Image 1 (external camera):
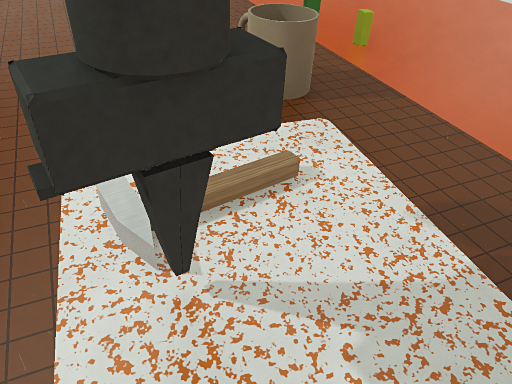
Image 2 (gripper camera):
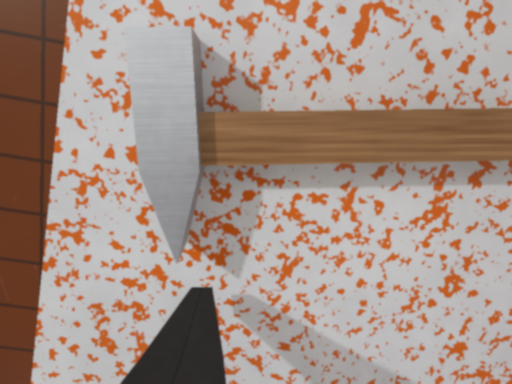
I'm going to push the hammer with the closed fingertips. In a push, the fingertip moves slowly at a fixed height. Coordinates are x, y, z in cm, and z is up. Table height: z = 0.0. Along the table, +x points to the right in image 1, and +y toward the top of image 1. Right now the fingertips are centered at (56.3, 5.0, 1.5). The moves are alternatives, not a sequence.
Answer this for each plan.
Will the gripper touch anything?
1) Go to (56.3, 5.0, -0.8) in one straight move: Yes.
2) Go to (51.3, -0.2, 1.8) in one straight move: No.
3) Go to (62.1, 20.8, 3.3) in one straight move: No.
